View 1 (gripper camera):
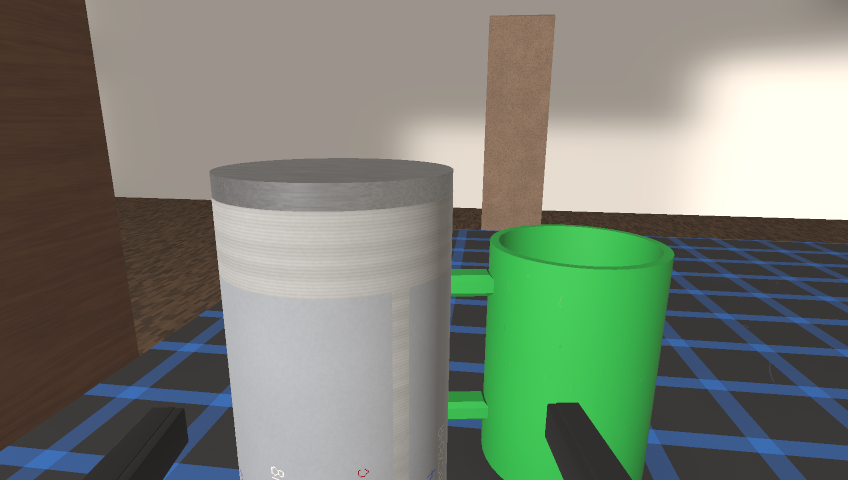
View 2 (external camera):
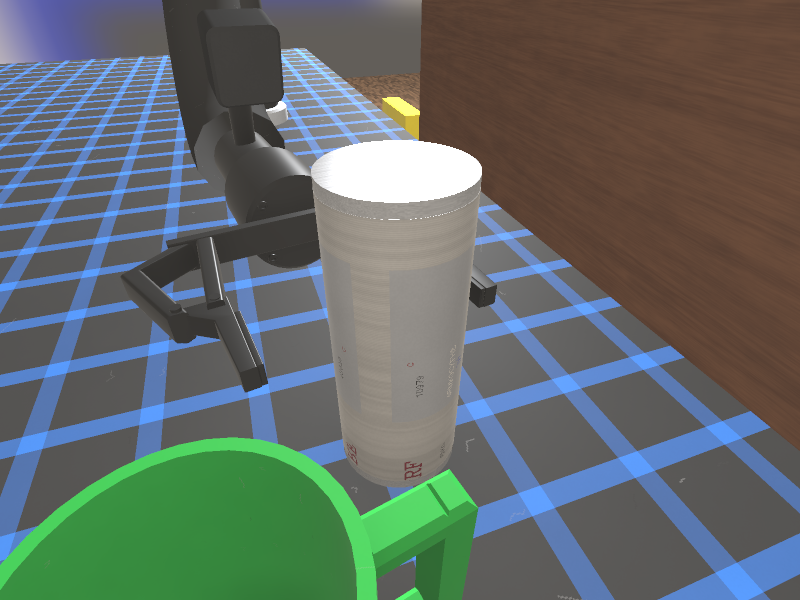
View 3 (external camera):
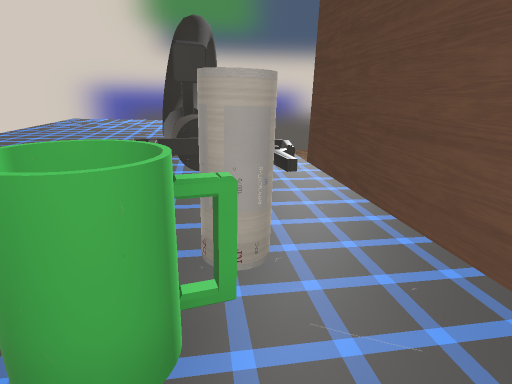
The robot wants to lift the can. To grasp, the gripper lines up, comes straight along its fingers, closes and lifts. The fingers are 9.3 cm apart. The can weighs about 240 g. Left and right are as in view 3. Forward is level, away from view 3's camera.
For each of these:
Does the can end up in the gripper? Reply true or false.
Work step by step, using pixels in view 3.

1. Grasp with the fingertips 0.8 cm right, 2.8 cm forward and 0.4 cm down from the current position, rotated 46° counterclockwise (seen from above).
Open fingertips: (208, 178) and (264, 156)
Their height above the table: 6.4 cm
Way in: a finger hits the can at (202, 170).
Answer: false
